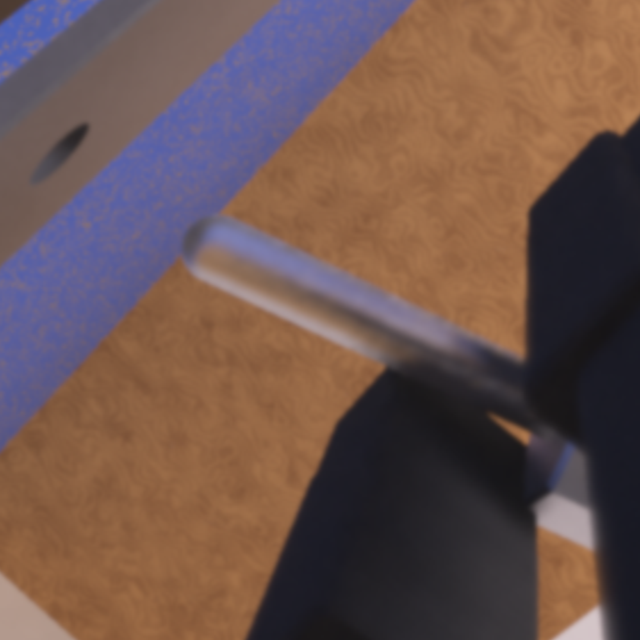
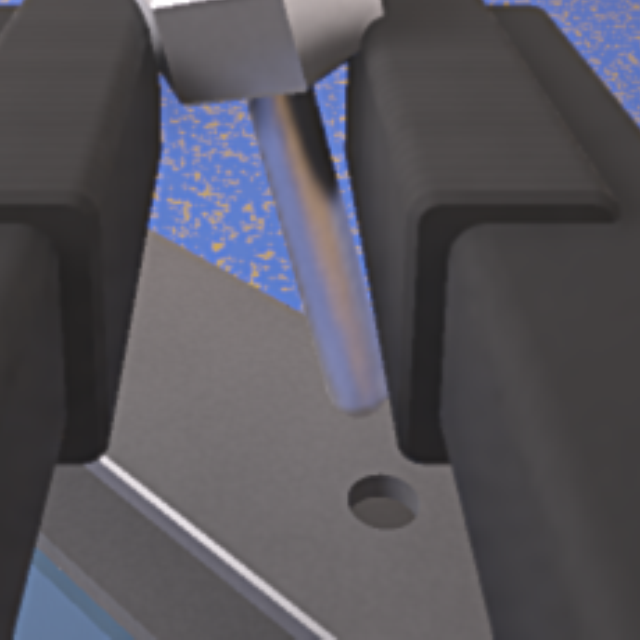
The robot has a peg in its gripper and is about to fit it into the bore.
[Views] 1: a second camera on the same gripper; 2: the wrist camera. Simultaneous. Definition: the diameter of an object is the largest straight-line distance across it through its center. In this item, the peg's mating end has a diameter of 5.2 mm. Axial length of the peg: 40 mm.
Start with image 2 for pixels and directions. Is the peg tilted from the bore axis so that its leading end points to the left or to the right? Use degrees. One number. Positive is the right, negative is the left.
14
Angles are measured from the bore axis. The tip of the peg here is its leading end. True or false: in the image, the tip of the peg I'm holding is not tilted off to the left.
True
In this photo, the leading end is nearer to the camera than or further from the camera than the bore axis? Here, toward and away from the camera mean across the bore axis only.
Nearer
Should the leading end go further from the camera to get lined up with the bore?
Yes
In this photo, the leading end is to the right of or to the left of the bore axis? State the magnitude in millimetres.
Left, 2 mm
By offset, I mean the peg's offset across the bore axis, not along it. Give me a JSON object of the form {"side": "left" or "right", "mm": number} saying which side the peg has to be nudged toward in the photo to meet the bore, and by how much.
{"side": "right", "mm": 2}
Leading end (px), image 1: (185, 233)
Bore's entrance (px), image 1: (60, 153)
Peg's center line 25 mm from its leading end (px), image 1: (482, 373)
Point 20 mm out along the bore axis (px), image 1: (267, 318)
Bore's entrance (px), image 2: (383, 501)
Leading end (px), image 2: (364, 408)
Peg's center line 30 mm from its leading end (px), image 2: (275, 78)
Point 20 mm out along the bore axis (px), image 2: (392, 301)
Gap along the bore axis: 11 mm
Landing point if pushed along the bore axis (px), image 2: (360, 519)
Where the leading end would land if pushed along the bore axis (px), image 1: (64, 137)
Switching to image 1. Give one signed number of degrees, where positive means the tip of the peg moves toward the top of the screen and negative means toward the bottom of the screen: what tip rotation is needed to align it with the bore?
13
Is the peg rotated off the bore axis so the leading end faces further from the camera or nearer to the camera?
Further
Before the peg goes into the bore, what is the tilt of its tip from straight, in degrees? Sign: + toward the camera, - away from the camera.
-5°
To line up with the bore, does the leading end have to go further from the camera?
Yes
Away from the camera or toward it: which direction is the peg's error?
Toward the camera.
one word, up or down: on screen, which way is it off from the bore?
up
